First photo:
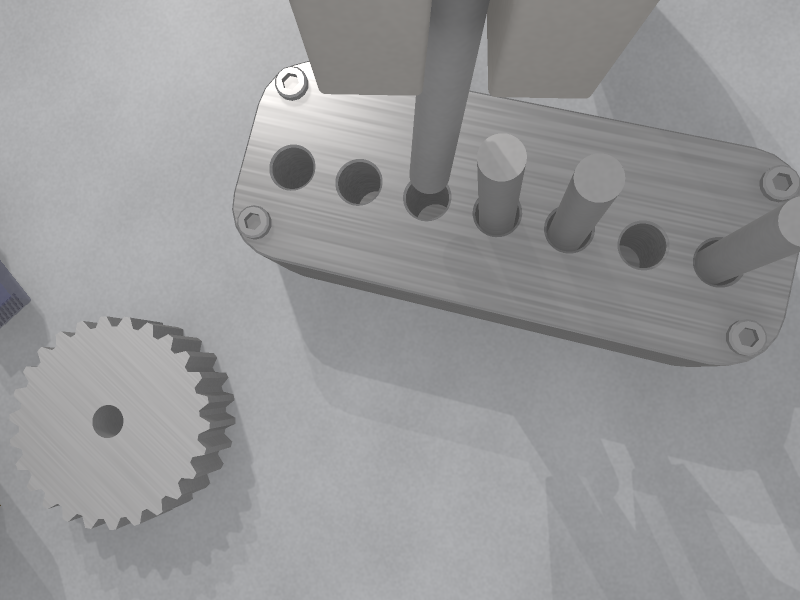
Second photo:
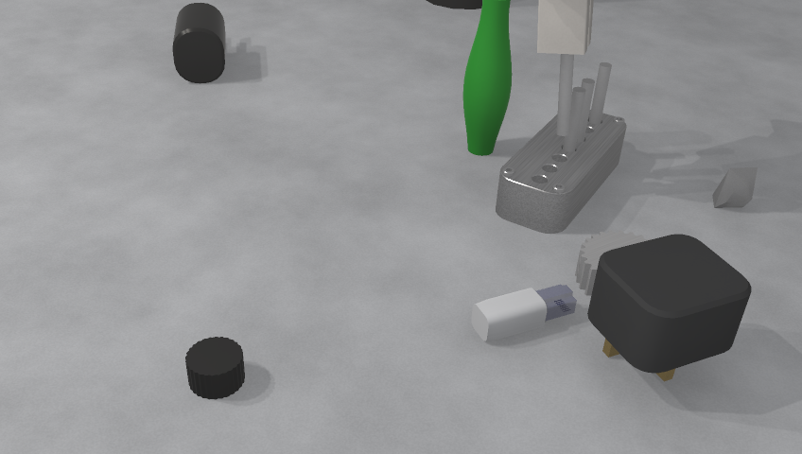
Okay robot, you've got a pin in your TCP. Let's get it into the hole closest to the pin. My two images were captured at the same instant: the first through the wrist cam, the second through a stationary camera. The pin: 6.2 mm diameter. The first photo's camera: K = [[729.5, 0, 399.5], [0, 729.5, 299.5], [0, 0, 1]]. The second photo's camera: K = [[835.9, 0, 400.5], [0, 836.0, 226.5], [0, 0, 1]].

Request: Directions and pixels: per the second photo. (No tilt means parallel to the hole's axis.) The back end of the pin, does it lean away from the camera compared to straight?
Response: Yes
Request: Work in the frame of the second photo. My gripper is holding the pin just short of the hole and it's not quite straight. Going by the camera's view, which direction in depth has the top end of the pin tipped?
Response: Away from the camera
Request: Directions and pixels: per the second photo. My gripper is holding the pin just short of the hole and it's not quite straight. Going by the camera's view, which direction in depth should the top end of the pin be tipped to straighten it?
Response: Toward the camera
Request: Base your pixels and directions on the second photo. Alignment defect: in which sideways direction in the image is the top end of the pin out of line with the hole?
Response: Left
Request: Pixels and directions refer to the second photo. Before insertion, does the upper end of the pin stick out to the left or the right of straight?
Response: left
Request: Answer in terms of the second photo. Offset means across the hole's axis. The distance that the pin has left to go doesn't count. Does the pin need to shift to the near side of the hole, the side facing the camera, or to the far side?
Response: near
